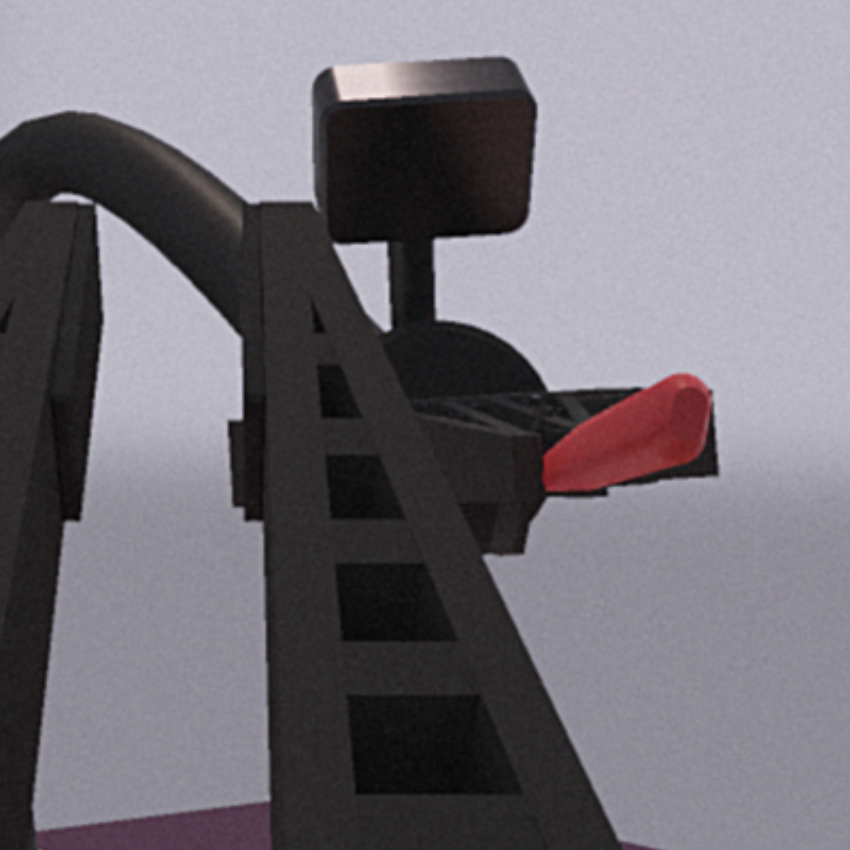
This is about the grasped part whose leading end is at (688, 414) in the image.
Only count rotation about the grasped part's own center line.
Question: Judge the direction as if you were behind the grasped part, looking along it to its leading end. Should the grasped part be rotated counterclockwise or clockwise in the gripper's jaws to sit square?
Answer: clockwise
